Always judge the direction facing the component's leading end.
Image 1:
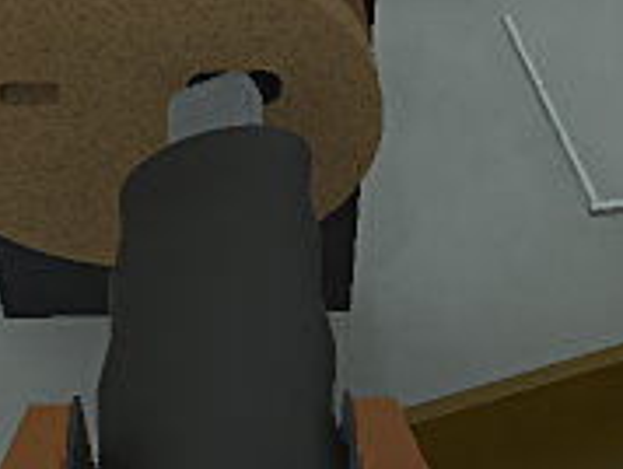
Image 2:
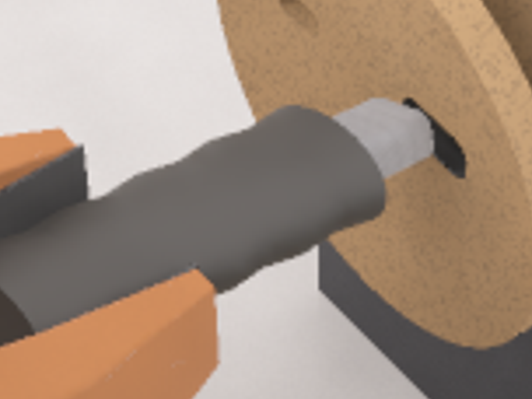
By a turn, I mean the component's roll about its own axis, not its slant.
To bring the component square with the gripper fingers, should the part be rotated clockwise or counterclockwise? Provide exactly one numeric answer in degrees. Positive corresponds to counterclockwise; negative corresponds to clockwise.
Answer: 25
